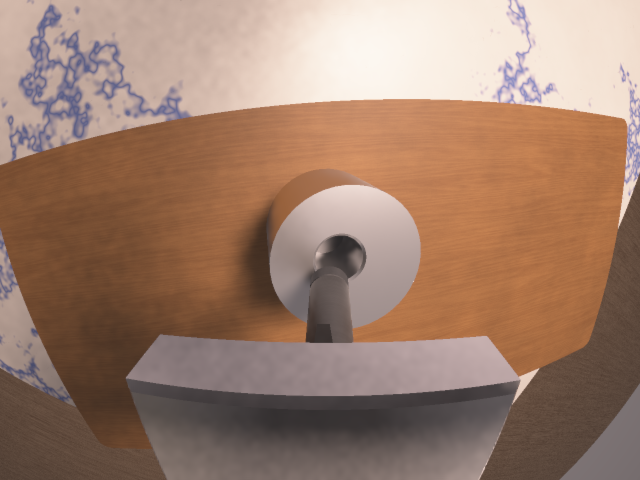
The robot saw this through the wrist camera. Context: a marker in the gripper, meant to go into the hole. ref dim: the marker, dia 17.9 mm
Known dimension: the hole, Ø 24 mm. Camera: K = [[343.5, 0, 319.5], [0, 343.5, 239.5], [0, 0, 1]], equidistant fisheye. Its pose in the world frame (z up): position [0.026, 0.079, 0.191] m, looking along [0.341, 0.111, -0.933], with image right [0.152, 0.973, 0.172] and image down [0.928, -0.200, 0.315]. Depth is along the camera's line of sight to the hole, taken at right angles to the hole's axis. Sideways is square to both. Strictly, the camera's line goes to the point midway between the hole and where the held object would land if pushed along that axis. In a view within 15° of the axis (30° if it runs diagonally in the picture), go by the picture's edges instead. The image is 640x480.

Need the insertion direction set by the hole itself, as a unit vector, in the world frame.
[0.00, 0.00, -1.00]
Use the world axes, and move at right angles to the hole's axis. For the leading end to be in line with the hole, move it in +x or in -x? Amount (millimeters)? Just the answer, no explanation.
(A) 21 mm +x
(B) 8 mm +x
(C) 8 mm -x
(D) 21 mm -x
C
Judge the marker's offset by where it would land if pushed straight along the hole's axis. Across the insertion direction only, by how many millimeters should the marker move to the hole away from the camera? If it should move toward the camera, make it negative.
-5 mm
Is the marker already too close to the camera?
No
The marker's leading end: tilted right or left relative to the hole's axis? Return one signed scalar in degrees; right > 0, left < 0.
13
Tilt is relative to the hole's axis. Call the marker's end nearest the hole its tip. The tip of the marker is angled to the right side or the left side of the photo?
It is angled to the right side.
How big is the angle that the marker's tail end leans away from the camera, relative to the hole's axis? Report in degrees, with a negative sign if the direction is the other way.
1
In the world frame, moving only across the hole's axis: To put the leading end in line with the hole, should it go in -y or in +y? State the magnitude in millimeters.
+y, 7 mm
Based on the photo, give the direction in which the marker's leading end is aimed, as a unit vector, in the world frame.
[-0.08, 0.21, -0.98]
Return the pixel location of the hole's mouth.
(340, 259)
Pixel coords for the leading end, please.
(329, 281)
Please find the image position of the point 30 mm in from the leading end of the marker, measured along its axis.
(329, 320)
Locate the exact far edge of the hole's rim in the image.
(349, 279)
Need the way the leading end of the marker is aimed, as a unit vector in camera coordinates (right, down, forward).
[0.02, -0.42, 0.91]
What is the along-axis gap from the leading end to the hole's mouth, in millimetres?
5 mm
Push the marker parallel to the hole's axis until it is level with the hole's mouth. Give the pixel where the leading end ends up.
(327, 277)
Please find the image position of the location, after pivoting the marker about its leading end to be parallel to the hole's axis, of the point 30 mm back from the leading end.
(344, 313)
